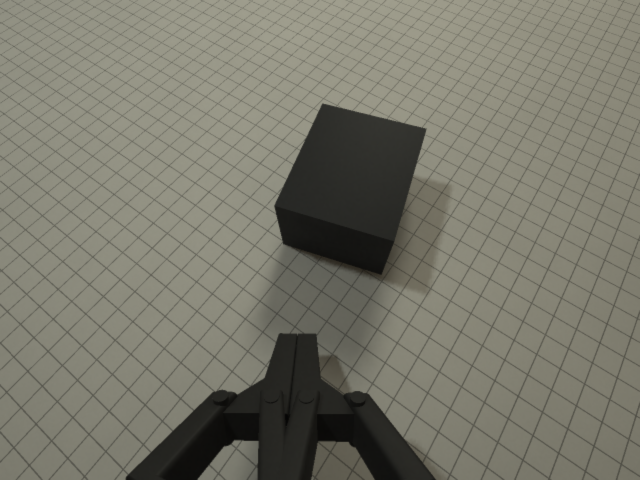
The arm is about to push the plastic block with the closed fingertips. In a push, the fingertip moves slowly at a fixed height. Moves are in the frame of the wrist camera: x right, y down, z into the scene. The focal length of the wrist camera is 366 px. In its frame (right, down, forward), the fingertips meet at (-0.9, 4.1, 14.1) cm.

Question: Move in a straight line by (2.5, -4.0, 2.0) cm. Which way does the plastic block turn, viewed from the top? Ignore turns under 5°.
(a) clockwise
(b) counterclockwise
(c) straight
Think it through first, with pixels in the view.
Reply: The push goes from (297, 345) to (356, 241).
In the view, it goes mostly up.
The center of mass is at (351, 188). Projected to the push's height, it's at (351, 194).
The push's line passes right of the center of mass.
Pushing up, right of the center of mass, turns it counterclockwise.
Answer: b
